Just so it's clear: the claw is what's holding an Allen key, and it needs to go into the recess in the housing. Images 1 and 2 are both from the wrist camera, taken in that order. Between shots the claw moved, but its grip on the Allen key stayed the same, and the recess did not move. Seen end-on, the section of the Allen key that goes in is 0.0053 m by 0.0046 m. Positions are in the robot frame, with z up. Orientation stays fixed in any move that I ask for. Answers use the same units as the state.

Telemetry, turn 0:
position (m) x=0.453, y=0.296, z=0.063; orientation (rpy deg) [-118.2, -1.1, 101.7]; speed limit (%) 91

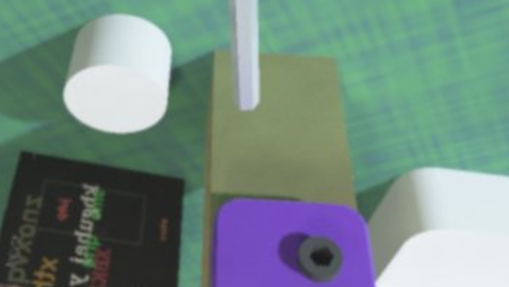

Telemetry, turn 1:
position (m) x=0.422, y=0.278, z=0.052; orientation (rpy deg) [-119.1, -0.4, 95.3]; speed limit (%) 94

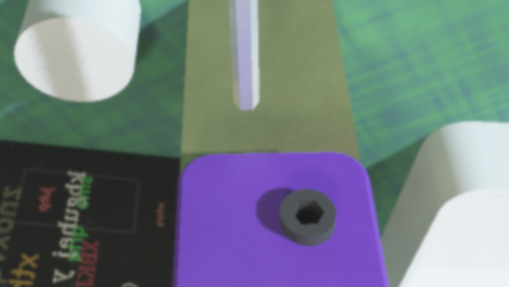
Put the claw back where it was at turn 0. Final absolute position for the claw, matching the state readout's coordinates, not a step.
x=0.453, y=0.296, z=0.063
